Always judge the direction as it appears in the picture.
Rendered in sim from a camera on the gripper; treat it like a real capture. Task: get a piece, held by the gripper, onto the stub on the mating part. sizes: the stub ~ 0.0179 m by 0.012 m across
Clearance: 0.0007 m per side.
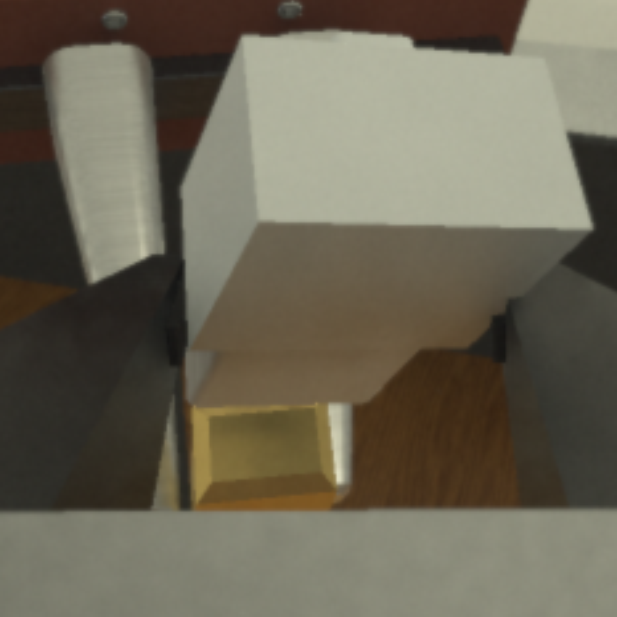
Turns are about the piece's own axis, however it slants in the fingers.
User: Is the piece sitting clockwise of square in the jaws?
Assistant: No
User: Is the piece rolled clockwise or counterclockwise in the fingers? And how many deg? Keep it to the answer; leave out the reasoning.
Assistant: Counterclockwise, 8°
